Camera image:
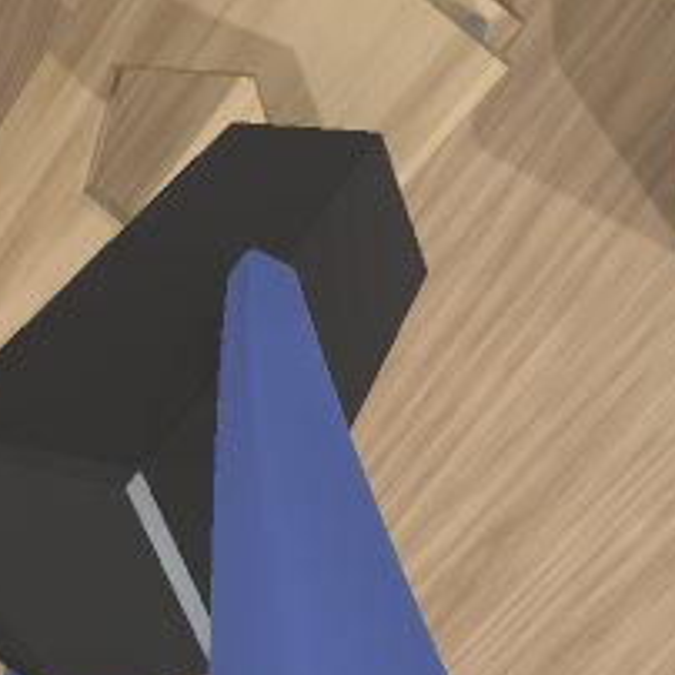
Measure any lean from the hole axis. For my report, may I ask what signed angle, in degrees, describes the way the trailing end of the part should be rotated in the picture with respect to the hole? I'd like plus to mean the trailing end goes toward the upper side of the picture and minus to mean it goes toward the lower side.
+5.9°
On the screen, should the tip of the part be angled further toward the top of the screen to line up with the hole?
No
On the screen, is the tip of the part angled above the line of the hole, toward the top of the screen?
Yes
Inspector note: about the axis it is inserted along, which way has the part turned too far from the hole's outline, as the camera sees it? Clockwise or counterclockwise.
counterclockwise
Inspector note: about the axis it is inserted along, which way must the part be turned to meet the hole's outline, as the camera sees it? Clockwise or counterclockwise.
clockwise
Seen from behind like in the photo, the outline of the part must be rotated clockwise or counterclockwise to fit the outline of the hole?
clockwise
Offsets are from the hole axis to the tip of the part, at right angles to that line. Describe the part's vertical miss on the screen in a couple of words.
Too far down
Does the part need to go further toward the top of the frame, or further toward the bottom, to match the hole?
Further toward the top
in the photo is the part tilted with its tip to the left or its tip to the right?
right
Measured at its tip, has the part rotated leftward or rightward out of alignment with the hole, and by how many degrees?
Rightward, 5.4°
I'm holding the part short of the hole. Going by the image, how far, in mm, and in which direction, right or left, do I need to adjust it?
23.4 mm, left
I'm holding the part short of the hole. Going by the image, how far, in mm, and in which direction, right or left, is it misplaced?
23.4 mm, right
